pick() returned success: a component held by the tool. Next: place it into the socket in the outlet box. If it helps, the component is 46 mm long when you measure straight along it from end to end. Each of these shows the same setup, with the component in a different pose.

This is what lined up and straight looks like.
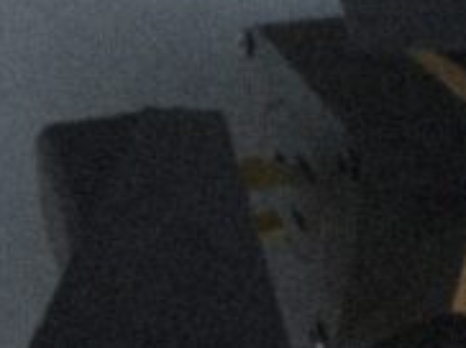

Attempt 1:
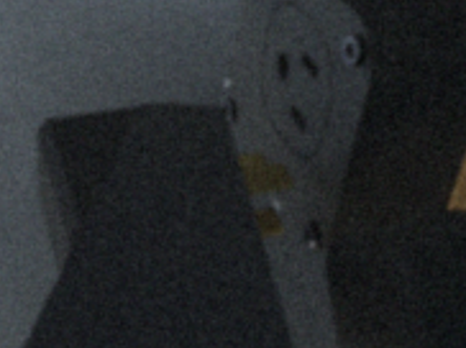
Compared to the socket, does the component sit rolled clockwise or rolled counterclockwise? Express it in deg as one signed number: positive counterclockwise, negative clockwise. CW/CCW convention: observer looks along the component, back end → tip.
-5
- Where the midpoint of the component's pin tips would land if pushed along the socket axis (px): (302, 177)

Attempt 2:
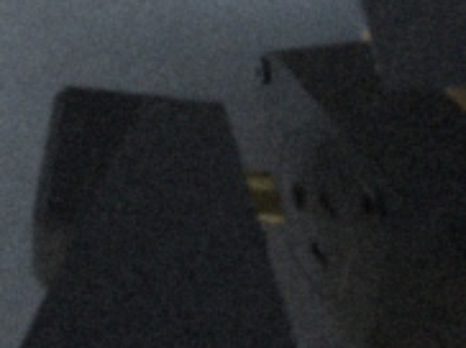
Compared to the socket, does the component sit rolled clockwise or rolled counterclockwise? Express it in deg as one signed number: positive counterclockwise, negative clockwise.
-15
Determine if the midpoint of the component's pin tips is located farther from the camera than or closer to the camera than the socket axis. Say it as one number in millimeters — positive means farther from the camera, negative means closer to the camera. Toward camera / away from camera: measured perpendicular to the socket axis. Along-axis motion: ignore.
+3.3
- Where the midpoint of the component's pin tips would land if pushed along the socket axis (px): (301, 200)

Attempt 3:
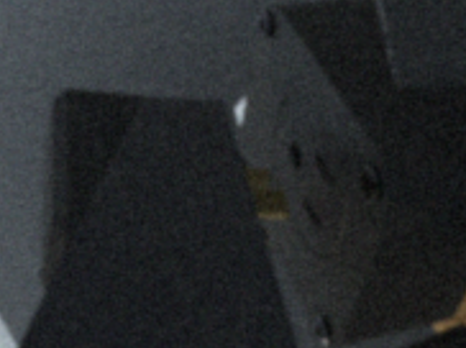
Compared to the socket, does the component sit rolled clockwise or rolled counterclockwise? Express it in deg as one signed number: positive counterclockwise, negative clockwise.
-6
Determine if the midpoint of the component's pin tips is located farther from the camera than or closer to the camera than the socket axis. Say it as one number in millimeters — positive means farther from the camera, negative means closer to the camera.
+5.0
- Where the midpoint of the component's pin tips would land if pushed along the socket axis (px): (301, 198)

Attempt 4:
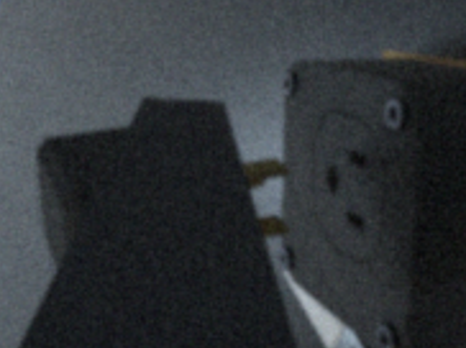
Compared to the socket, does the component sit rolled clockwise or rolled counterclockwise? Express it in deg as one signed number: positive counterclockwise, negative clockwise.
-9
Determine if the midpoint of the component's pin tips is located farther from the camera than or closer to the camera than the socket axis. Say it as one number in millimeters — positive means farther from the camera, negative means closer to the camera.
+5.4
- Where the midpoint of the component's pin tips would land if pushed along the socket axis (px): (333, 181)

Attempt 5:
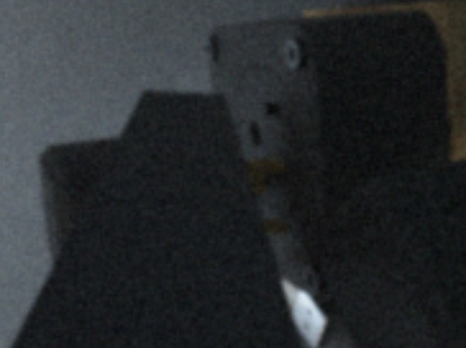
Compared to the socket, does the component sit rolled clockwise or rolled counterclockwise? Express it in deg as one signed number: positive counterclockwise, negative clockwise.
-2
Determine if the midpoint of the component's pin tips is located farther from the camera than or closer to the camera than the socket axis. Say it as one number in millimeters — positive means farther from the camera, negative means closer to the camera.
-1.3
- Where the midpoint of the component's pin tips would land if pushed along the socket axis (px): (276, 188)
